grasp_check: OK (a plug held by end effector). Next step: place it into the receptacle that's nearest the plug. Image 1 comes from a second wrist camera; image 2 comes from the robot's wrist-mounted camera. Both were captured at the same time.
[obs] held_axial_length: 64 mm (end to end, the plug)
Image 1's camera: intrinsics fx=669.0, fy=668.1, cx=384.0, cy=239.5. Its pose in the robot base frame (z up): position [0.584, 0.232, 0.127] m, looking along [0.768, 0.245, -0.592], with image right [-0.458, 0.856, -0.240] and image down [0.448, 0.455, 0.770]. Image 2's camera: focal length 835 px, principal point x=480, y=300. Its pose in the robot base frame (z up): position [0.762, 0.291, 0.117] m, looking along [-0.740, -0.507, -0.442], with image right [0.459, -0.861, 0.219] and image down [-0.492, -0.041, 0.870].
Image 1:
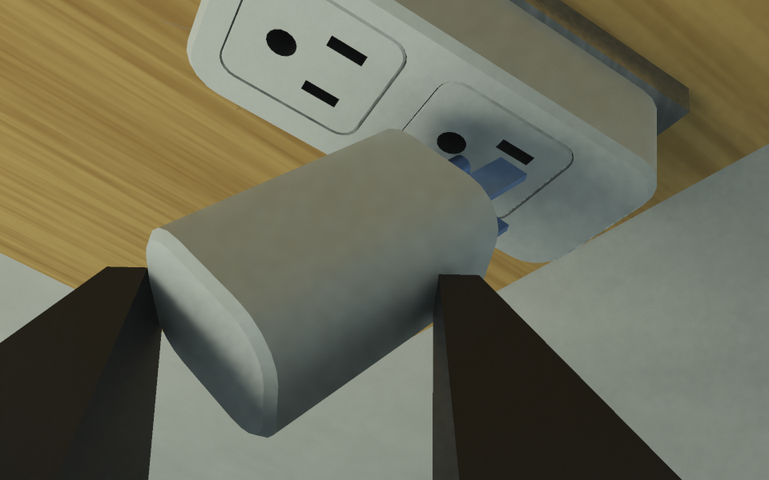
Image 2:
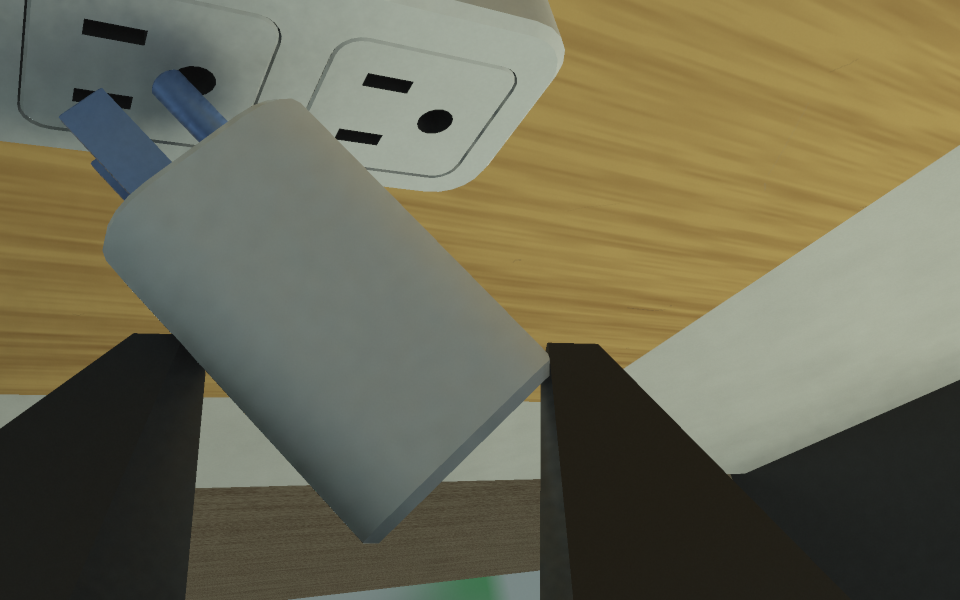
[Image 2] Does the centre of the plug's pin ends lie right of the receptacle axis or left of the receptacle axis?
left

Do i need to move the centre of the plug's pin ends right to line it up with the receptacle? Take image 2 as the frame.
yes

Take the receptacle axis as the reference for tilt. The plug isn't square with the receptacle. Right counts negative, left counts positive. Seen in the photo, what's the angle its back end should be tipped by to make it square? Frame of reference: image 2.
35°

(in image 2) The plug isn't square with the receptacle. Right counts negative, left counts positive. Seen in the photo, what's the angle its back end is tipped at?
-35°

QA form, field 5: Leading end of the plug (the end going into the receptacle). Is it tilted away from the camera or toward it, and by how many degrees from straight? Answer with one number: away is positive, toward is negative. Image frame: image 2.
-3°

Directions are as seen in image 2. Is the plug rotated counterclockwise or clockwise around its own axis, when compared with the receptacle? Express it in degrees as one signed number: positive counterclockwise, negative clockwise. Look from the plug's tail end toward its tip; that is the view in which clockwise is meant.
26

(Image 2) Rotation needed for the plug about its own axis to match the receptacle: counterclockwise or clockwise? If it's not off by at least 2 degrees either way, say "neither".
clockwise
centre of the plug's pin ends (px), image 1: x=485, y=180
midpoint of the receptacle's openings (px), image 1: x=475, y=157
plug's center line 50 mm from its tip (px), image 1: x=283, y=293
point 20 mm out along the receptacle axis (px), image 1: x=458, y=232
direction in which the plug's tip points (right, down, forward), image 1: [0.71, -0.40, 0.58]
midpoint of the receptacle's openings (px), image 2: x=149, y=73
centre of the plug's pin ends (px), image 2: x=128, y=105
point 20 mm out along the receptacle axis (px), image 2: x=156, y=192
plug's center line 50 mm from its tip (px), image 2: x=384, y=376
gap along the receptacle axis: 5 mm
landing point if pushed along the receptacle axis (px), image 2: x=127, y=75
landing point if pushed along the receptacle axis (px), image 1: x=489, y=161
